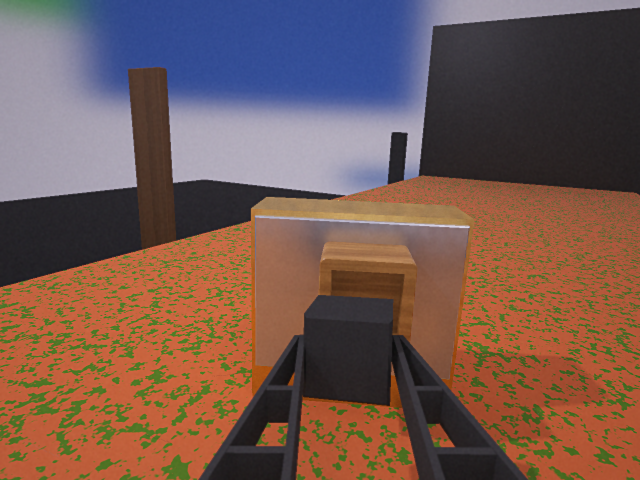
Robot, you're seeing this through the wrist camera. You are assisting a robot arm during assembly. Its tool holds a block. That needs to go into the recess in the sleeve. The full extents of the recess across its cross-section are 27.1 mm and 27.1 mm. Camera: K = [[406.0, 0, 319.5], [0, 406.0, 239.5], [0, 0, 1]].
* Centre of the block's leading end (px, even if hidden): (354, 332)
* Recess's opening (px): (365, 305)
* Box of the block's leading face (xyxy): [320, 297, 390, 367]
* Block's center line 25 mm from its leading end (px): (346, 360)
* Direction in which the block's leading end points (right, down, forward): [0.18, -0.10, 0.98]
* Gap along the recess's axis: 14.6 mm
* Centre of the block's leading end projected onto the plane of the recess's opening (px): (354, 314)
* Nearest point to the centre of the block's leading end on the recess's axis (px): (367, 322)

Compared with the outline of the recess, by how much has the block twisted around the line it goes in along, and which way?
Anticlockwise, 2.4°.

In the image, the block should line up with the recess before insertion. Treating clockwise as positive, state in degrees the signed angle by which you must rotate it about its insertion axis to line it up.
+2.4°

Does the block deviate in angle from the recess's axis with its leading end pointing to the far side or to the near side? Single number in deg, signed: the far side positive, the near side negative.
9.0

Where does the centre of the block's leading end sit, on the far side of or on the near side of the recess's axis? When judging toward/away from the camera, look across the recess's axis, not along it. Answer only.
Far side

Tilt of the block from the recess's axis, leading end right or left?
Right

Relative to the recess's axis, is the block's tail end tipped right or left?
Left
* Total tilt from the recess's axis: 10.6°
